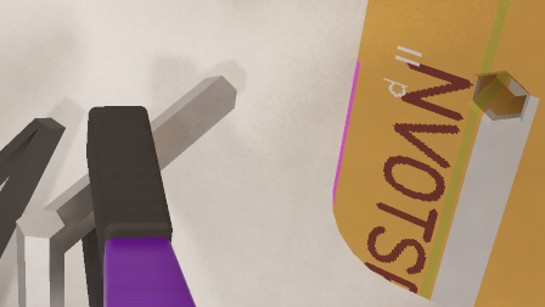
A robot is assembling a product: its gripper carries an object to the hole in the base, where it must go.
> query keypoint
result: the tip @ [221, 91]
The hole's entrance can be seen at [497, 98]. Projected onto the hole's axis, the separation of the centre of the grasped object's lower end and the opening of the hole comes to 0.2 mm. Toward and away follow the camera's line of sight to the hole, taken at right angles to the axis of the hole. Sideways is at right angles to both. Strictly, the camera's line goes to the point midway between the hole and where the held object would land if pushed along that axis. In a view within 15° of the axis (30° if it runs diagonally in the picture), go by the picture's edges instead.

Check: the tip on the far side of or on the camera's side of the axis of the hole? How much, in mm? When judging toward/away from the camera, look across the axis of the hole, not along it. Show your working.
Tip at [221, 91], hole at [497, 98]
Gap along the axis ≈ 0.2 mm
Pushed straight in, it lands at [222, 91]
Its miss has a component of 196.2 px away from the camera
Scale that way ≈ 6.39 px/mm
Offset = 196.2 / 6.39 = 30.7 mm
=> Far side, 30.7 mm

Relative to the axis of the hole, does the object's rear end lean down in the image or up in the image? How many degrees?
Down, 2°
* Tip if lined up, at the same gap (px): [496, 99]
